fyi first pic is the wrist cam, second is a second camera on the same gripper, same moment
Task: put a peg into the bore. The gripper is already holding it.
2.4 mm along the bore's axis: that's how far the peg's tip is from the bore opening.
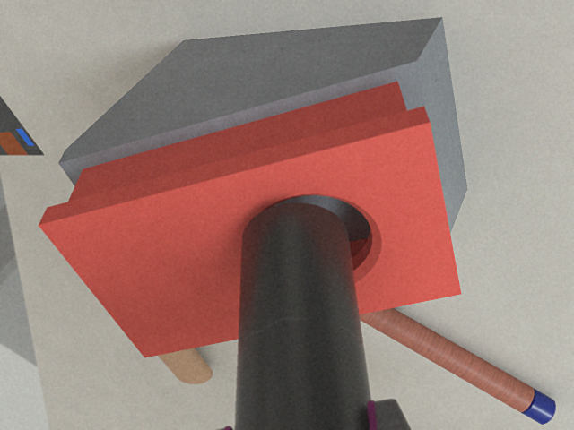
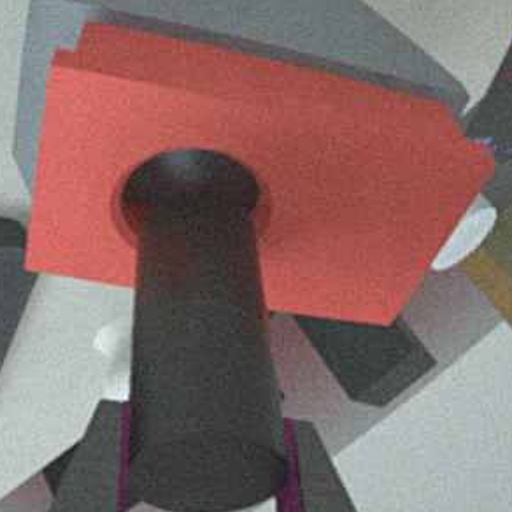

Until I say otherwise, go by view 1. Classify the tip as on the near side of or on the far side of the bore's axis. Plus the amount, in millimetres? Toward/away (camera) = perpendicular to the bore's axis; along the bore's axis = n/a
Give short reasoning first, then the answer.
View 1: tip at (295, 241), bore at (312, 248)
View 2: tip at (196, 240), bore at (191, 211)
Let g be the gap along the axis, d the offset away from view 1's camera, and s the offset to the right in view 1
s ≈ -4.0 mm
In view 1 it looks -1.9 mm out along the axis: 0.69 g + 0.72 d + 0.01 s = -1.9
In view 2 it looks 6.2 mm out along the axis: 0.67 g - 0.64 d - 0.37 s = 6.2
Solving: g = 2.4 mm, d = -4.9 mm
Final answer: near side, 4.9 mm
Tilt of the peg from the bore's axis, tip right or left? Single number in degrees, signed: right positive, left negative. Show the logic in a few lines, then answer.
Tip at (295, 241)
30 mm back along its center line: (300, 352)
If it were straight, that would be at (296, 345)
The difference has a component of 3.6 px right
At about 5.08 px/mm, that's 3.6 / 5.08 = 0.7 mm
Its back end leans asin(0.7 / 30) = 1° that way, so its tip points left
Final answer: -1
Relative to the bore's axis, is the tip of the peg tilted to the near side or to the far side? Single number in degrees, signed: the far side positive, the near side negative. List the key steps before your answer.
Tip at (295, 241)
30 mm back along its center line: (300, 352)
If it were straight, that would be at (296, 345)
The difference has a component of 7.6 px to the far side
At about 3.09 px/mm, that's 7.6 / 3.09 = 2.5 mm
Its back end leans asin(2.5 / 30) = 5° that way, so its tip points to the near side
Final answer: -5
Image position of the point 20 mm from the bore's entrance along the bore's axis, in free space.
(315, 311)
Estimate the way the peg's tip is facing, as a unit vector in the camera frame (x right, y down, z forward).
[-0.03, -0.71, 0.71]
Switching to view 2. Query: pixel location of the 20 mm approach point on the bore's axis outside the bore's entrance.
(191, 284)
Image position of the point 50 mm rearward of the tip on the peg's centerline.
(206, 444)
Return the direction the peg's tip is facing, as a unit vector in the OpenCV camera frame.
[-0.02, -0.58, 0.81]
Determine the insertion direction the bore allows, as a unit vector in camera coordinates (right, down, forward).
[0.00, -0.65, 0.76]
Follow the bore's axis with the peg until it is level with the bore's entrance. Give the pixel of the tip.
(196, 232)
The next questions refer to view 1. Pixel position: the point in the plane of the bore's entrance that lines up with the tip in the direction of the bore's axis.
(295, 234)
